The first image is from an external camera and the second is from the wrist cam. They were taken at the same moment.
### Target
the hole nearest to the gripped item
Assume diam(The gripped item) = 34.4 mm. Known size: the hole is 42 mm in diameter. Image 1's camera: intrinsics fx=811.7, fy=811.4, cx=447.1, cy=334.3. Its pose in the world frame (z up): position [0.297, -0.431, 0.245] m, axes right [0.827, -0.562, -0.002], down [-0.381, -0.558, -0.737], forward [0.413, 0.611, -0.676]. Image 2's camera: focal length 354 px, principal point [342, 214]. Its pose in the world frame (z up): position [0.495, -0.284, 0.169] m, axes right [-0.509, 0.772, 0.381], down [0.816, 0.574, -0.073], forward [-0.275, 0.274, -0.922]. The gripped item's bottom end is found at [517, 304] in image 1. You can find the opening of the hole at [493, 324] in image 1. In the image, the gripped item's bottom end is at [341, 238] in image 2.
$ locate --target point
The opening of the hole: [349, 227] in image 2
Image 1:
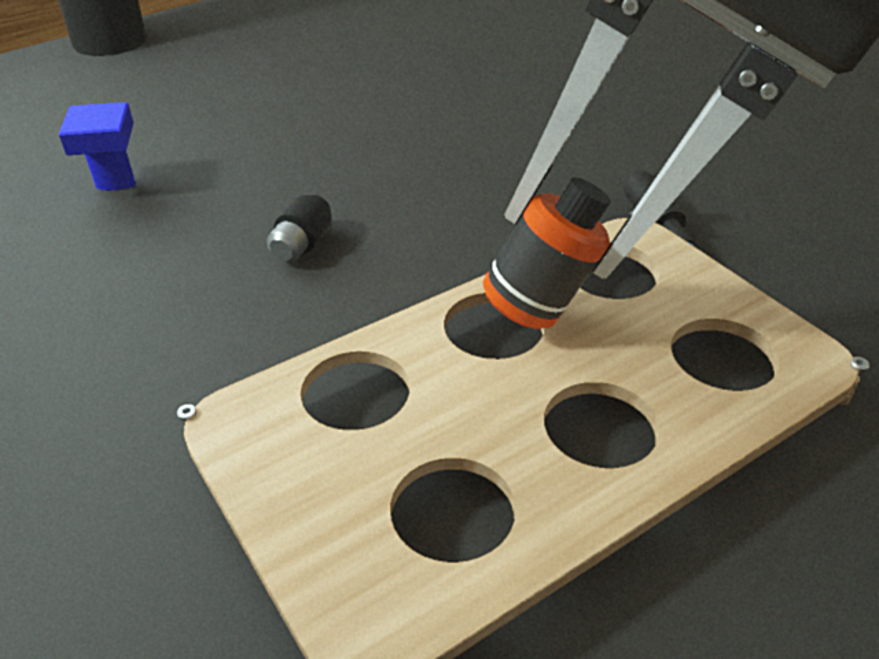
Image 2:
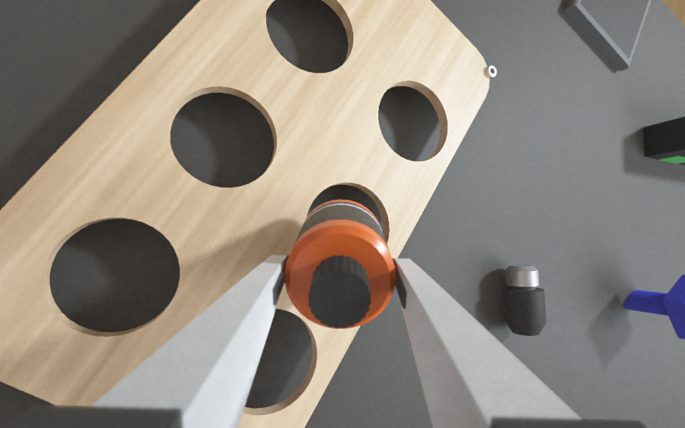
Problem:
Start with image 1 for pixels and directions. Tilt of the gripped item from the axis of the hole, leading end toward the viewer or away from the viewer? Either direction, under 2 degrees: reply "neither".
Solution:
toward

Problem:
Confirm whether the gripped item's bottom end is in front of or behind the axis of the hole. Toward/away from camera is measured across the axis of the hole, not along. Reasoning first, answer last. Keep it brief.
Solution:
Image 1: leading end at [517, 304], hole at [493, 324]
Image 2: leading end at [341, 238], hole at [349, 227]
Let g be the gap along the axis, d the offset away from image 1's camera, and s the offset to the right in image 1
s ≈ 9.1 mm
In image 1 it looks 8.6 mm out along the axis: 0.75 g + 0.66 d - 0.01 s = 8.6
In image 2 it looks 4.2 mm across the axis (down is positive): 0.98 d + 0.2 s = 4.2
Solving: g = 9.5 mm, d = 2.4 mm
Final answer: behind
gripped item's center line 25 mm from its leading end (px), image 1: [548, 255]
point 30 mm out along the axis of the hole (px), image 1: [496, 266]
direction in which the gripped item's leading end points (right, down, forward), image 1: [-0.45, 0.74, 0.49]
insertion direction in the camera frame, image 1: [0.00, 0.74, 0.68]
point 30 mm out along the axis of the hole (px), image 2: [381, 224]
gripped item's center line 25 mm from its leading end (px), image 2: [340, 259]
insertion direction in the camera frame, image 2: [-0.38, 0.07, 0.92]
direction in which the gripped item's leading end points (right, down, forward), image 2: [0.00, -0.23, 0.97]
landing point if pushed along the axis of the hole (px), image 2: [333, 238]
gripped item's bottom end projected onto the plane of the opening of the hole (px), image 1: [516, 321]
